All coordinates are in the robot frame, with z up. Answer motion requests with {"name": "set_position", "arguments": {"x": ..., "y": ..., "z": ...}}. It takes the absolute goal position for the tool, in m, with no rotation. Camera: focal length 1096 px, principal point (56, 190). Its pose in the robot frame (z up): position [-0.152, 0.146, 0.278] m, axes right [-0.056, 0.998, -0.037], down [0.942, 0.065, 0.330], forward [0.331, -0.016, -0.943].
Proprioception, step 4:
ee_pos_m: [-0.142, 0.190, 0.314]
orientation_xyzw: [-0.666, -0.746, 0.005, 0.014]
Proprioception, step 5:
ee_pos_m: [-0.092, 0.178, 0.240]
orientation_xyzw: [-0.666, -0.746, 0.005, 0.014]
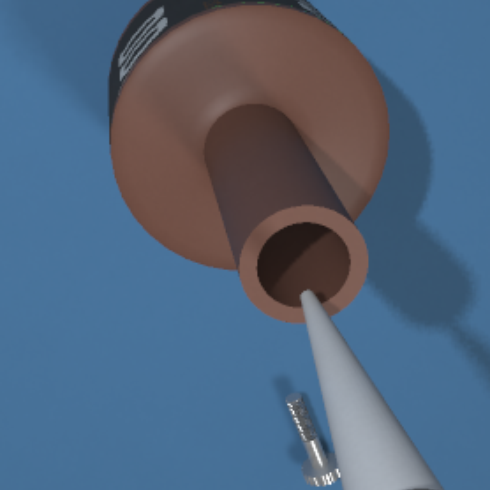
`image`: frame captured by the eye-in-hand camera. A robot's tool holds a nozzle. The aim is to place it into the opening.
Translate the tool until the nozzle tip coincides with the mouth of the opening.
{"name": "set_position", "arguments": {"x": -0.095, "y": 0.177, "z": 0.238}}
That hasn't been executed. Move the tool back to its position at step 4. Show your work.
Now at [-0.092, 0.178, 0.240]
Move by [-0.050, 0.012, 0.074]
x: -0.092 - 0.050 = -0.142
y: 0.178 + 0.012 = 0.190
z: 0.240 + 0.074 = 0.314
Answer: {"name": "set_position", "arguments": {"x": -0.142, "y": 0.190, "z": 0.314}}
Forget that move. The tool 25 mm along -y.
{"name": "set_position", "arguments": {"x": -0.092, "y": 0.153, "z": 0.240}}
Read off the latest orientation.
[-0.666, -0.746, 0.005, 0.014]
